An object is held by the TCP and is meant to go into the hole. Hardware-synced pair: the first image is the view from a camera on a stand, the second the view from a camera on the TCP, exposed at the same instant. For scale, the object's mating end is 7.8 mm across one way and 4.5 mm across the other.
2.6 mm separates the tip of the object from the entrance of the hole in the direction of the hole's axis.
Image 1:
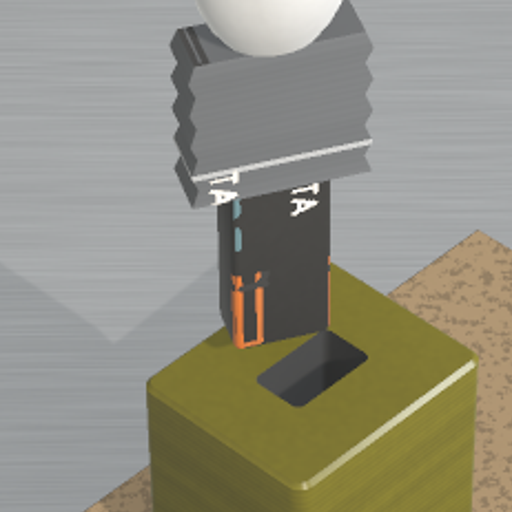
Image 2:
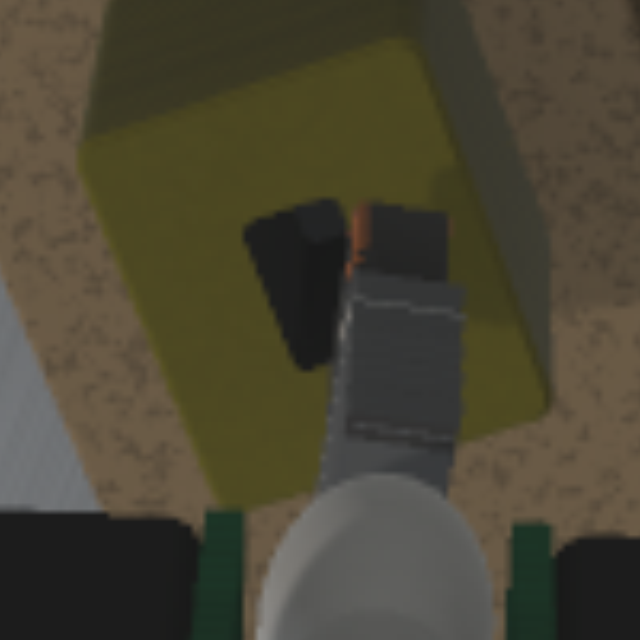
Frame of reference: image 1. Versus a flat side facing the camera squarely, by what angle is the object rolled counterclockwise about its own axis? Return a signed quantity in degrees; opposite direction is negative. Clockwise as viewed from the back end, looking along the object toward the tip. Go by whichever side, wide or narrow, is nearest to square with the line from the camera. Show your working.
Across its tip, its midline runs from [226, 332] to [322, 311]
Square to the camera, that would run from [224, 323] to [325, 321]
So it's rolled about 17° counterclockwise
Answer: 17
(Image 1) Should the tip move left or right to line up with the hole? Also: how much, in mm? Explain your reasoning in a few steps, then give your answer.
Tip at [274, 322], hole at [312, 368]
Gap along the axis ≈ 2.6 mm
Pushed straight in, it lands at [275, 346]
Its miss has a component of 36.8 px left
Scale that way ≈ 12.85 px/mm
Offset = 36.8 / 12.85 = 2.9 mm
Answer: 2.9 mm right
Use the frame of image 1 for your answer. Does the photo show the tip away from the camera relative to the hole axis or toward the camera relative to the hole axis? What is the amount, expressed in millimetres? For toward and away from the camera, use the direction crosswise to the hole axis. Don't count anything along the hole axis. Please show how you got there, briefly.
Image 1: tip at [274, 322], hole at [312, 368]
Image 2: tip at [390, 279], hole at [316, 284]
Let g be the gap along the axis, d the offset away from image 1's camera, and s the offset to the right in image 1
s ≈ -2.9 mm
In image 1 it looks 3.6 mm out along the axis: 0.73 g + 0.69 d = 3.6
In image 2 it looks 3.4 mm across the axis (right is positive): 0.93 d - 0.37 s = 3.4
Solving: g = 2.6 mm, d = 2.5 mm
Answer: 2.5 mm away
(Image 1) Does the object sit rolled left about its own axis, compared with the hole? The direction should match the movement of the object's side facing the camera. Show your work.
Across its tip, its midline runs from [226, 332] to [322, 311]
Matched to the hole, that would run from [239, 347] to [309, 297]
So it's rolled about 29° left
Answer: Yes
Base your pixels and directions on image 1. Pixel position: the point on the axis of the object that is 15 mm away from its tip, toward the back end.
[272, 175]
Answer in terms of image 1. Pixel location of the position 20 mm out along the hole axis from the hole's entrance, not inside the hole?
[311, 171]
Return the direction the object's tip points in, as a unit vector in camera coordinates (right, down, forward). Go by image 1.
[0.04, 0.69, 0.72]
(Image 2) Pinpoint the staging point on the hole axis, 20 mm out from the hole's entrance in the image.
[302, 469]
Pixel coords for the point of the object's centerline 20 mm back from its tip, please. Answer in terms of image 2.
[382, 466]
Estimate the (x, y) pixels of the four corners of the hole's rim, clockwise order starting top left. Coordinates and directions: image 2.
[238, 225], [336, 193], [394, 343], [298, 374]
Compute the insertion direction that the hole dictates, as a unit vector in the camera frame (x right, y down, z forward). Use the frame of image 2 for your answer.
[0.04, -0.50, 0.87]
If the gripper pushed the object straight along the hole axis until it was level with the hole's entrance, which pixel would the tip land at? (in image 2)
[391, 257]
